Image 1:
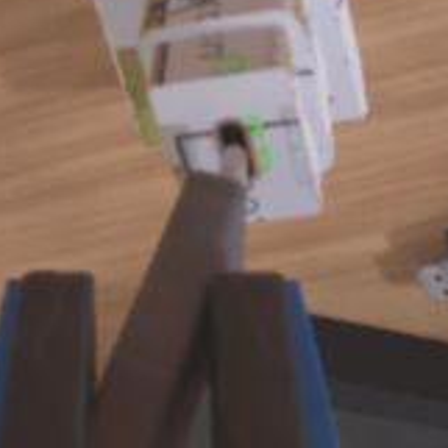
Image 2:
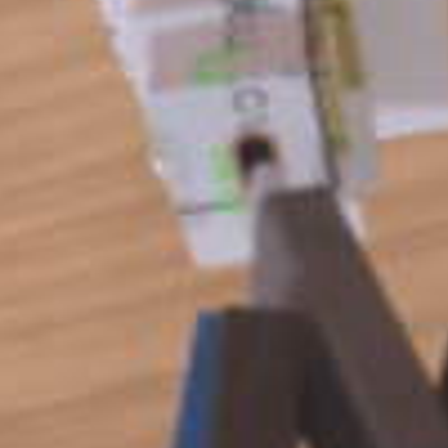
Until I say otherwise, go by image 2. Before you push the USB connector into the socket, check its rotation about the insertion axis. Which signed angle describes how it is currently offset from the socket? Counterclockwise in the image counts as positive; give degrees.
-15°

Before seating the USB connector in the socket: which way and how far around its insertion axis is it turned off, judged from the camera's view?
clockwise 15°

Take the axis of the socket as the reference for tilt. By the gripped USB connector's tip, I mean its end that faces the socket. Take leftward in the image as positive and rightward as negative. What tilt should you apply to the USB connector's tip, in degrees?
-16°

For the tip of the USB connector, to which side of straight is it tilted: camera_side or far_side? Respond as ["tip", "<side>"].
["tip", "far_side"]

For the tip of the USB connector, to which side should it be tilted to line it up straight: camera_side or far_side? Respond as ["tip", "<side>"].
["tip", "camera_side"]

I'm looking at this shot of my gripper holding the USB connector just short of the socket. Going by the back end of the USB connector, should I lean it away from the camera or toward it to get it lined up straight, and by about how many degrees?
Away from the camera, 2°
